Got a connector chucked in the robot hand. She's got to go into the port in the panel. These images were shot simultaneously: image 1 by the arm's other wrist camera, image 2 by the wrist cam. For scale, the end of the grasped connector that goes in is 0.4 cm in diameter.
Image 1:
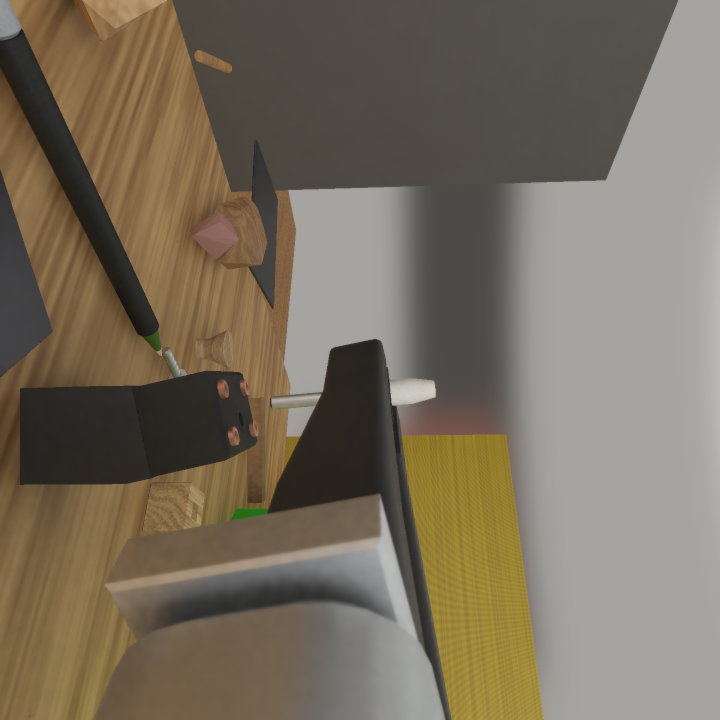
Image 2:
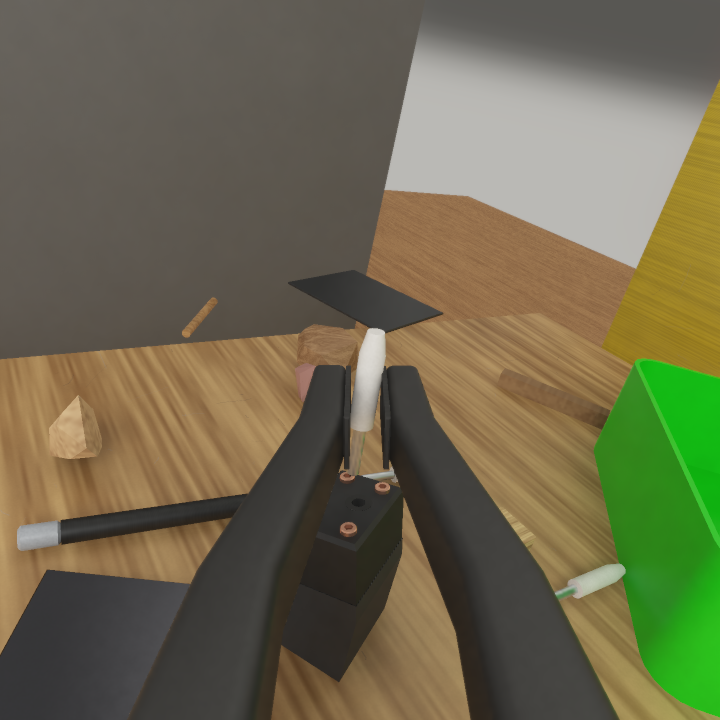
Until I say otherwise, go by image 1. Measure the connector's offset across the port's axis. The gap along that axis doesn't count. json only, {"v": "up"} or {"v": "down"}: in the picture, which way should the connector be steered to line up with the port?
{"v": "down"}

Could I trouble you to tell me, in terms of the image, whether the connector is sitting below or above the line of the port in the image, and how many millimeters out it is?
Above, 3 mm

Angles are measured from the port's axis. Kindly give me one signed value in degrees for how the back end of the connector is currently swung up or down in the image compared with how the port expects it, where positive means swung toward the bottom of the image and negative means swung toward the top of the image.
+8°

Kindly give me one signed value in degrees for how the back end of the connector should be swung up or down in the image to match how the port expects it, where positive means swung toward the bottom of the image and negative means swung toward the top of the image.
-8°

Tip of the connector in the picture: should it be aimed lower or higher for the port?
lower

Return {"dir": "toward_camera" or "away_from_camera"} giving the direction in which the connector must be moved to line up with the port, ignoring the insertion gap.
{"dir": "toward_camera"}
